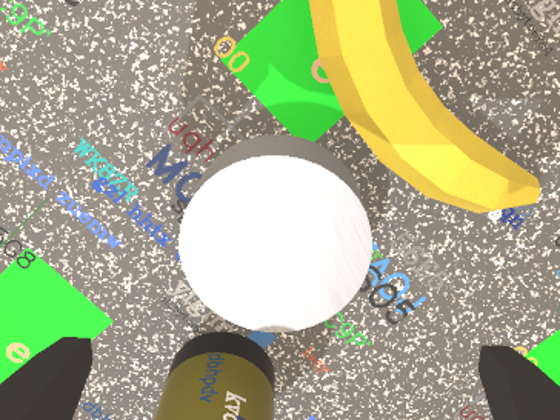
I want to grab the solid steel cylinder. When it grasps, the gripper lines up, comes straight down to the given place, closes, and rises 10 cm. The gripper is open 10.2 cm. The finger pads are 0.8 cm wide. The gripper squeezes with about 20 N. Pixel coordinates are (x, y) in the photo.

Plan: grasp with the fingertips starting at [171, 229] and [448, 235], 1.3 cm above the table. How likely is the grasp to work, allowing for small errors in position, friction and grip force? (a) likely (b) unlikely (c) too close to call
a
